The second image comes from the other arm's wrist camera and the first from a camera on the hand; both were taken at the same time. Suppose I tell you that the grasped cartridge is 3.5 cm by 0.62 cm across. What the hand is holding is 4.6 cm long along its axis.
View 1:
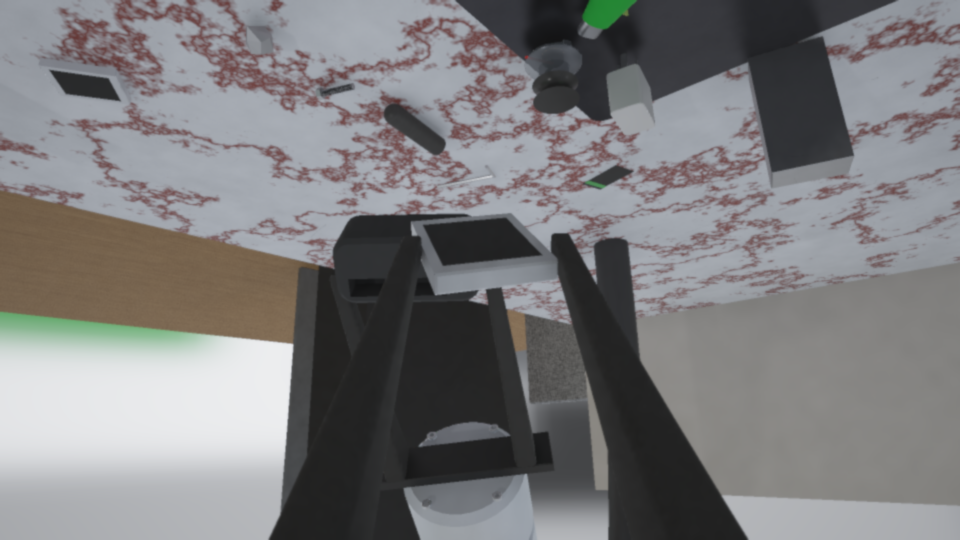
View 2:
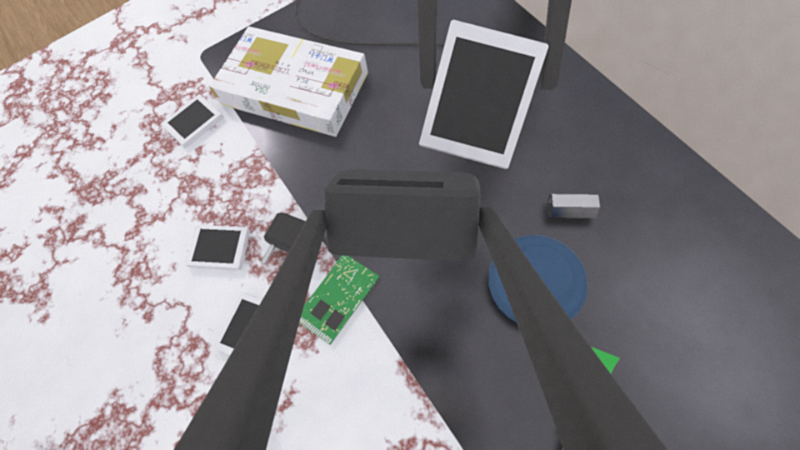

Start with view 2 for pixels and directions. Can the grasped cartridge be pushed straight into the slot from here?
No. Swing the grasped cartridge's back end 14° left and 2° towards the camera, pivoting on its leading end. Shift the grasped cartridge 26.2 mm left and 24.9 mm towards the camera. Then push it straight in.
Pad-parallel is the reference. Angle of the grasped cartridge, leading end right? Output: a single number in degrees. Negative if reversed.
-14
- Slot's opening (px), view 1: (397, 287)
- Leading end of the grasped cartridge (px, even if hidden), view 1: (461, 225)
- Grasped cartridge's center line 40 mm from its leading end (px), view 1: (493, 270)
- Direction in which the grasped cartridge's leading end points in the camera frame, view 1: [-0.25, -0.39, 0.89]
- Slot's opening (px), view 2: (390, 183)
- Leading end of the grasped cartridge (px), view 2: (462, 156)
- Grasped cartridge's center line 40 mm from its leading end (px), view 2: (494, 48)
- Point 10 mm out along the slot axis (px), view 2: (389, 154)
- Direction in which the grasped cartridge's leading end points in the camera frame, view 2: [-0.24, 0.91, 0.32]
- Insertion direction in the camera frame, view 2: [0.00, 0.93, 0.36]
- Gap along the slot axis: 4.3 mm
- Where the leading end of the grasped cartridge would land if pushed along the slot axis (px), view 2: (462, 167)
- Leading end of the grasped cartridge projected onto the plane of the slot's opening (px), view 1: (462, 220)
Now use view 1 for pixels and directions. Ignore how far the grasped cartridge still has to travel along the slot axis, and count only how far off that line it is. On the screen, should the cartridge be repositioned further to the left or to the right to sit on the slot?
It should be repositioned further to the left.
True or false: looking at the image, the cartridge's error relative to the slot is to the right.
True
